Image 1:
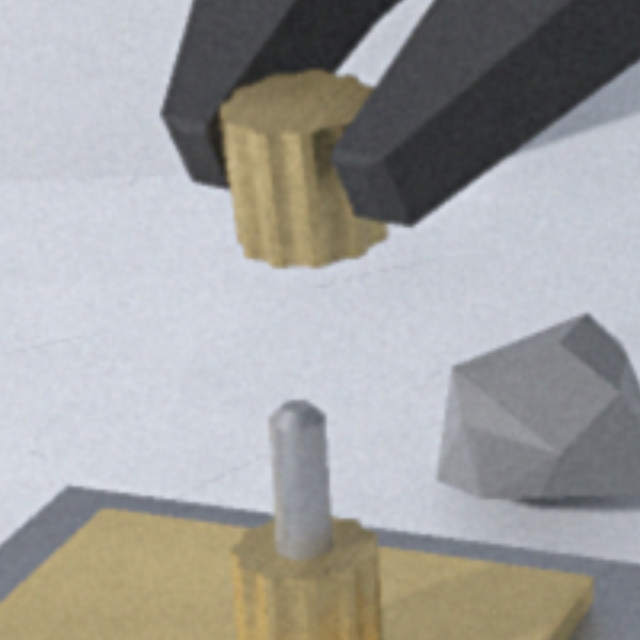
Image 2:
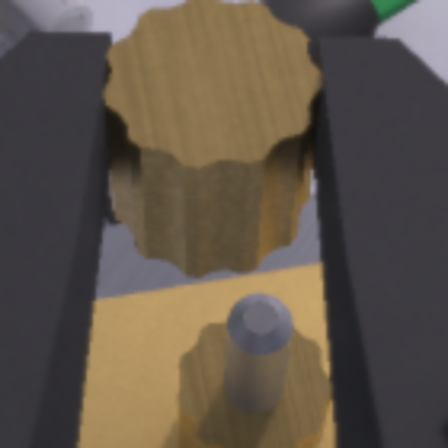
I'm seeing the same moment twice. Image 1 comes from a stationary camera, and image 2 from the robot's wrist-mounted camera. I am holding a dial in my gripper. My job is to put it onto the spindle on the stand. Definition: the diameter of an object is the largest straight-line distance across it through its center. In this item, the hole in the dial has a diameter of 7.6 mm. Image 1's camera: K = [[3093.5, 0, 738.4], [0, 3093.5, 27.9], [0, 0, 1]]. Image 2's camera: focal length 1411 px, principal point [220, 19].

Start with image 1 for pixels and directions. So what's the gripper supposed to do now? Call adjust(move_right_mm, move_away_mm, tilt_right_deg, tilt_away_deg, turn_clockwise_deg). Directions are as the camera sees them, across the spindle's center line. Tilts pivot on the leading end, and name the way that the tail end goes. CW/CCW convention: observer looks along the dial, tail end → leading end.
adjust(-3.5, 5.1, 3, 4, 0)
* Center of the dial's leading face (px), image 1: [314, 234]
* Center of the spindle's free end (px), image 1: [296, 405]
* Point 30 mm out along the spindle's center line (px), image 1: [282, 185]
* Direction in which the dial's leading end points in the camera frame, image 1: [0.05, 0.92, 0.39]
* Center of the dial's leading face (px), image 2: [210, 191]
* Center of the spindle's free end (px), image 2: [260, 317]
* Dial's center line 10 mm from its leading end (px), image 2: [211, 130]
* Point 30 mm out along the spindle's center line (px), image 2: [274, 186]
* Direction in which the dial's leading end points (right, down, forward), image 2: [-0.02, 0.65, 0.76]
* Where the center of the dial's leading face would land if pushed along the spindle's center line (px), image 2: [207, 300]
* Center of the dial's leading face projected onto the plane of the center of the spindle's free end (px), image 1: [325, 420]
